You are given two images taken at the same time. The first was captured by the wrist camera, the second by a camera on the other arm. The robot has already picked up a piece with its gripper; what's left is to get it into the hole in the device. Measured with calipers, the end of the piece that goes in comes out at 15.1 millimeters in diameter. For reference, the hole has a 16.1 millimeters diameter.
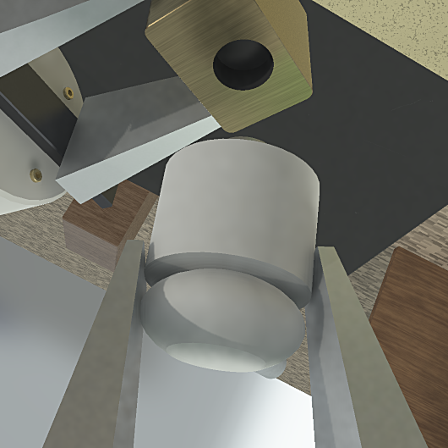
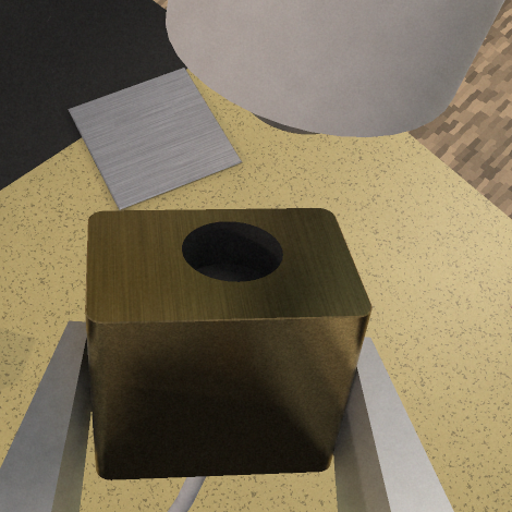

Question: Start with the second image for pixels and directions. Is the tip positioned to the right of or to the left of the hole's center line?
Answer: Right
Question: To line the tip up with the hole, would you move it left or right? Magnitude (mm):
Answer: Left, 6 mm
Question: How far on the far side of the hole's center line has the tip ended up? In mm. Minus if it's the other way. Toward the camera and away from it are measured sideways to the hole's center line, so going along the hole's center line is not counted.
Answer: -1
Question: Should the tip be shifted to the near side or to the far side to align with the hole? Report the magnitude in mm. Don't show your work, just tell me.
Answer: Far side, 1 mm
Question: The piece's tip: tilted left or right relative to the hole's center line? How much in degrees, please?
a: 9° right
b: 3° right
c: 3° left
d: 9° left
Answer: d
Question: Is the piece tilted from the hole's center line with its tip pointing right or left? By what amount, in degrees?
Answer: Left, 9°
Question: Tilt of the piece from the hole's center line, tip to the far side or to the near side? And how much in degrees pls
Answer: Far side, 9°
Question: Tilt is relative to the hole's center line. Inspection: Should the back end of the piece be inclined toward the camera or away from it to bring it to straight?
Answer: The back end should be inclined 9° away from the camera.
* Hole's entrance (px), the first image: [243, 65]
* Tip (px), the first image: [245, 154]
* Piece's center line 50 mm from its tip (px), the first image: [216, 352]
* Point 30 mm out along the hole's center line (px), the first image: [240, 145]
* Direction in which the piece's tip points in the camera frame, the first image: [0.16, -0.90, 0.41]
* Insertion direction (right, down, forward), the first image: [0.08, -0.80, 0.59]
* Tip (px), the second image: [293, 99]
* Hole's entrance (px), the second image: [232, 250]
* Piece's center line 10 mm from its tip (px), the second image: [315, 32]
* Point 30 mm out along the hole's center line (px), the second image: [250, 66]
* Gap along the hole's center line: 26 mm
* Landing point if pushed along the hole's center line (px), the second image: [270, 258]
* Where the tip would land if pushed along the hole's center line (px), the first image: [246, 84]
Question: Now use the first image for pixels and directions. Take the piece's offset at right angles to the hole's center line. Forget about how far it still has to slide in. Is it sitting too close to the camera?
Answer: No
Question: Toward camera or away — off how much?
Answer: 6 mm away from the camera.
